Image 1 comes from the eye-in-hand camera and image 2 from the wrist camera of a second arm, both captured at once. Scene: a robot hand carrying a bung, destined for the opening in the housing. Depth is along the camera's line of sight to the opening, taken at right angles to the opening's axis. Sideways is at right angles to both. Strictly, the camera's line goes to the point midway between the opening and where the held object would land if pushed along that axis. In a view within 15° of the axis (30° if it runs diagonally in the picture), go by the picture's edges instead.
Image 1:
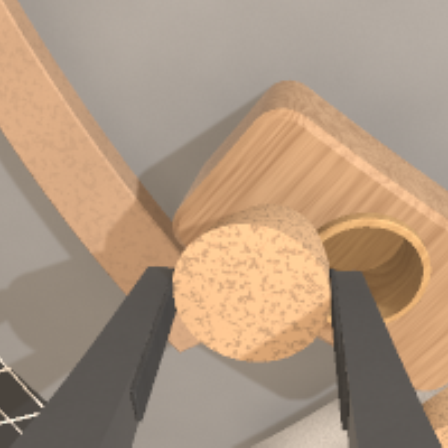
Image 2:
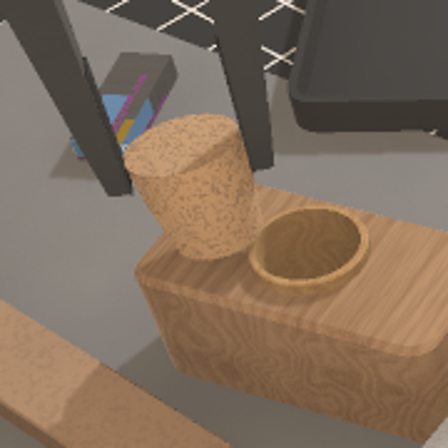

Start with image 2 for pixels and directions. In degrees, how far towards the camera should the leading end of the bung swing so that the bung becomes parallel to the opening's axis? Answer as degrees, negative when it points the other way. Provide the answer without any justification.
-9

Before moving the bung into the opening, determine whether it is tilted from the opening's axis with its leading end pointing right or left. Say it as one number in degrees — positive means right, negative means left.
4

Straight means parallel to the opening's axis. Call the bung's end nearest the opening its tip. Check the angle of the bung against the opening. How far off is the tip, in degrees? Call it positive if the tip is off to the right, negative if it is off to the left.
+4°

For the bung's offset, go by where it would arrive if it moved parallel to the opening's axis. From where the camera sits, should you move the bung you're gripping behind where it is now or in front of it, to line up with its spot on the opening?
In front
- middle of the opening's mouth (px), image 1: (363, 277)
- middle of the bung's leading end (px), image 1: (271, 251)
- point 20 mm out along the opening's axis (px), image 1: (372, 333)
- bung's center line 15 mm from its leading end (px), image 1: (258, 278)
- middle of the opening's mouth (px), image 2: (307, 243)
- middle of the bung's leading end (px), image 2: (220, 234)
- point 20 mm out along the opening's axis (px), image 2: (286, 173)
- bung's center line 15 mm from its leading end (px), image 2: (195, 177)
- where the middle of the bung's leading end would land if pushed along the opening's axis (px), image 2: (222, 240)
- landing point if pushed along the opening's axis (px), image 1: (272, 247)
